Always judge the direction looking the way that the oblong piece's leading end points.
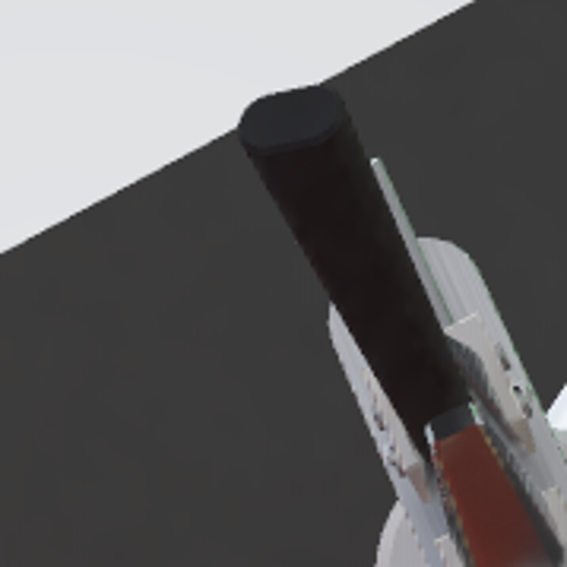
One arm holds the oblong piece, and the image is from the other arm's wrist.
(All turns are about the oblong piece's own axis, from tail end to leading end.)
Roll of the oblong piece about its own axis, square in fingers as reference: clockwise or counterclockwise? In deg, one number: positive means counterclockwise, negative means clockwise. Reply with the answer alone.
21
